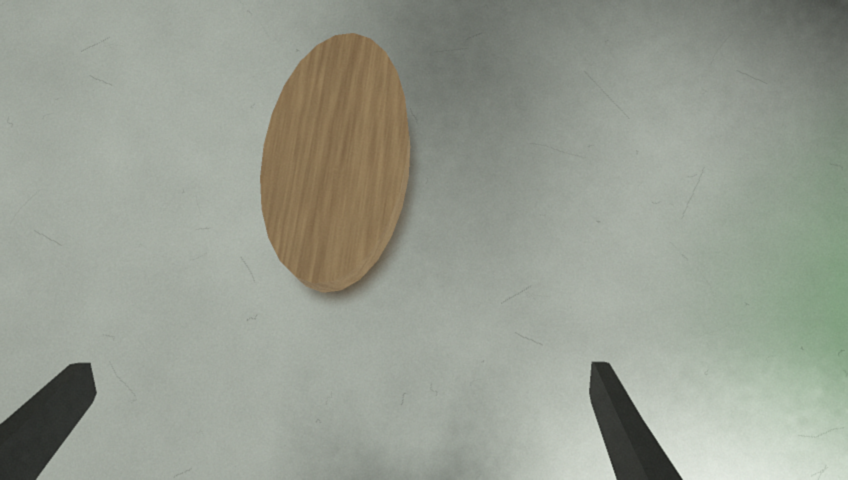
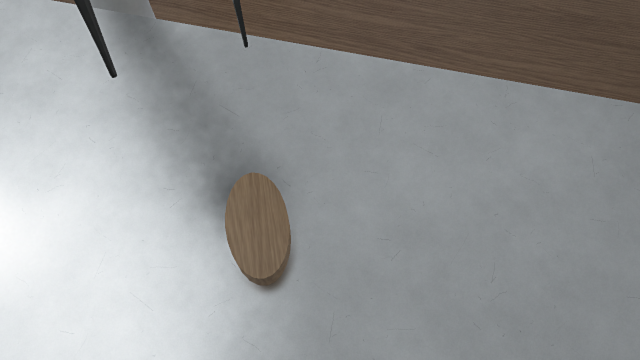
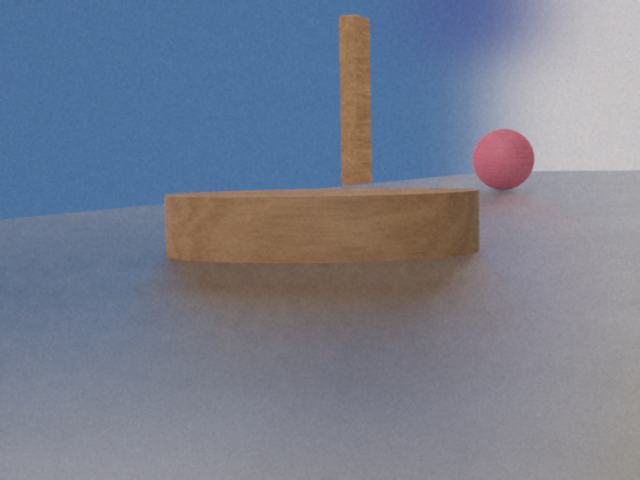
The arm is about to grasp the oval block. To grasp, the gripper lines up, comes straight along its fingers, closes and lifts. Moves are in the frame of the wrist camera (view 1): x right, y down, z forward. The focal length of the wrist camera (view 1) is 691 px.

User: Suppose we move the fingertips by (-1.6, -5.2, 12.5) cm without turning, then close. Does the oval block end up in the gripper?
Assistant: Yes

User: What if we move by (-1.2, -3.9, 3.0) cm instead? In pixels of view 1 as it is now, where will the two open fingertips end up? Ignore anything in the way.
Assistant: (106, 173) and (502, 170)

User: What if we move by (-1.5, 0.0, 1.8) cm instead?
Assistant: (62, 360) and (494, 359)

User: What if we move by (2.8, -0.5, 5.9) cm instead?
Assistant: (307, 313) and (641, 312)
